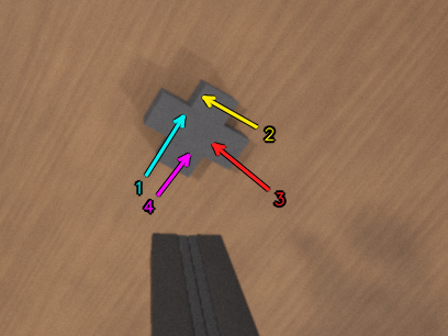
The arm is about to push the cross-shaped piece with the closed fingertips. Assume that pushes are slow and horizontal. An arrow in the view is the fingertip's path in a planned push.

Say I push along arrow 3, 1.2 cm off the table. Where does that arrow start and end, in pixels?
From [267, 189] to [214, 145]

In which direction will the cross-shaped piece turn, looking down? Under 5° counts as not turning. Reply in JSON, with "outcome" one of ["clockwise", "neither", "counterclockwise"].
{"outcome": "neither"}
